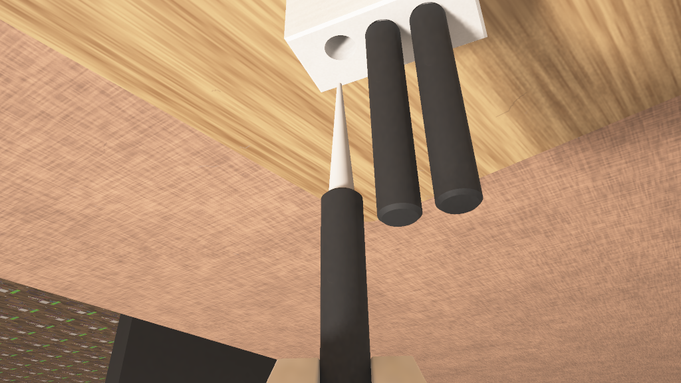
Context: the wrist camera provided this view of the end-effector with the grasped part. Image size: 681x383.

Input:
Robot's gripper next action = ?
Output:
It's lined up and straight, so slide it straight in.
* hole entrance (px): (340, 48)
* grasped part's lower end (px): (339, 84)
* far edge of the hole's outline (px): (340, 60)
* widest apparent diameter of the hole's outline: 32 px
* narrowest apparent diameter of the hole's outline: 25 px
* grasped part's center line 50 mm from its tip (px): (342, 229)
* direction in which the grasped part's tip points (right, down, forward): [-0.02, -0.85, 0.53]
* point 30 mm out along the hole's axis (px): (342, 119)
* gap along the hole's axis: 15.9 mm
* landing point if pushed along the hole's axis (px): (338, 48)
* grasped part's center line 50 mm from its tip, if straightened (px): (342, 229)
